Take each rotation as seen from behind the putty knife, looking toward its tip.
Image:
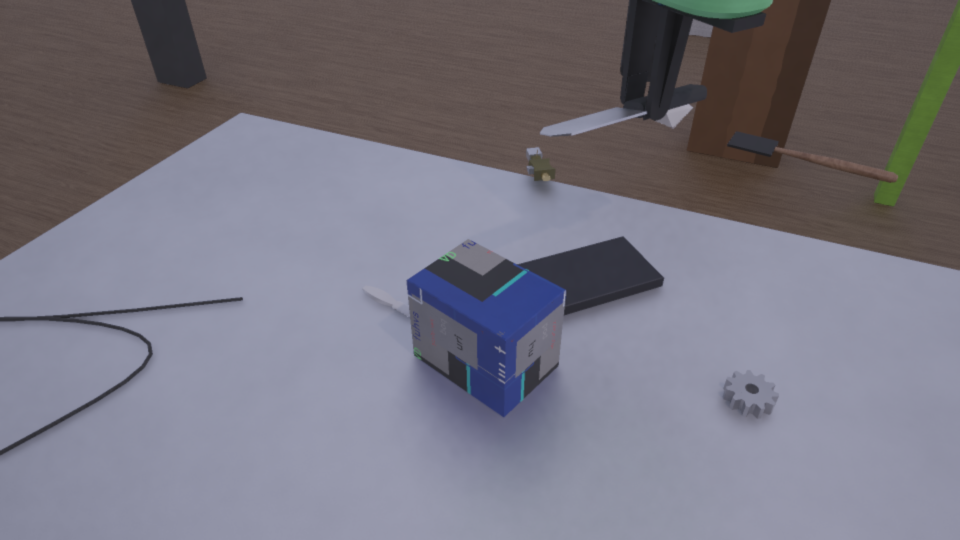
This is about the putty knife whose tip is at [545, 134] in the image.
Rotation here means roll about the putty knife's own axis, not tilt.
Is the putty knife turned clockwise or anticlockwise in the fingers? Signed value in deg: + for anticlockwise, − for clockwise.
-16
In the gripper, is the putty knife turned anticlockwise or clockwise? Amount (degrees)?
16 degrees clockwise
